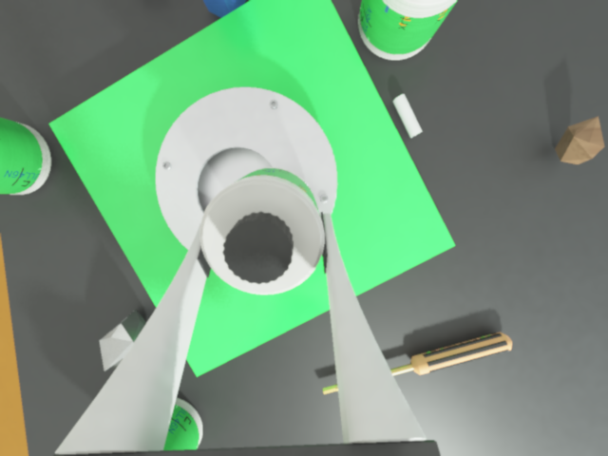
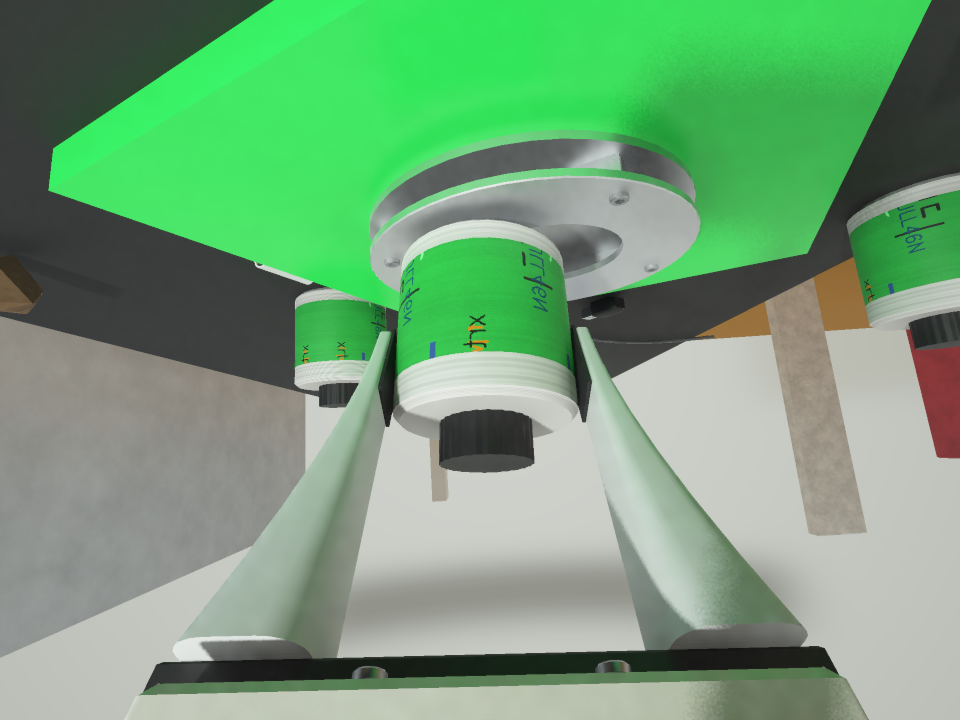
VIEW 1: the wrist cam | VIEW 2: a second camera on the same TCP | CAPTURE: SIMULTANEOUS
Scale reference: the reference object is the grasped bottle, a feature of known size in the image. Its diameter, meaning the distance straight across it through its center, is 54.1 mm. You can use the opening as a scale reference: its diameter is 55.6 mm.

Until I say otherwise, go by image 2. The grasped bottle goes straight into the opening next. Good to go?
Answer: No. Swing the grasped bottle's tail end 14° to the far side, pivoting on its leading end. Move the grasped bottle 0.0232 m right and 0.0166 m to the far side. Then push it straight in.
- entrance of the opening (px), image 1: [237, 189]
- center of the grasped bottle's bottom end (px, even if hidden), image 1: [273, 210]
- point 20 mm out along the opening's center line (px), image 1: [227, 187]
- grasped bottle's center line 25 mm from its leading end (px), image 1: [269, 222]
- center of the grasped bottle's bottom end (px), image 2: [482, 268]
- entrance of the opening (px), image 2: [546, 257]
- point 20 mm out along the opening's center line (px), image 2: [551, 309]
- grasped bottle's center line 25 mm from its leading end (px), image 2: [483, 333]
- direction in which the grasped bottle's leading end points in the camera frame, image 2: [-0.02, -0.91, 0.41]
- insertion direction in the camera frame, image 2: [-0.07, -0.98, 0.19]
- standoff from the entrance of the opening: 0.0078 m
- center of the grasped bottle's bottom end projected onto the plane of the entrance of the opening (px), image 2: [480, 246]
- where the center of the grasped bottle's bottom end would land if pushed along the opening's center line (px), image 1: [275, 210]

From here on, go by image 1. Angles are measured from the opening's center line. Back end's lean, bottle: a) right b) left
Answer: a

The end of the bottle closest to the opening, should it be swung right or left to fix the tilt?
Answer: It should be swung right.
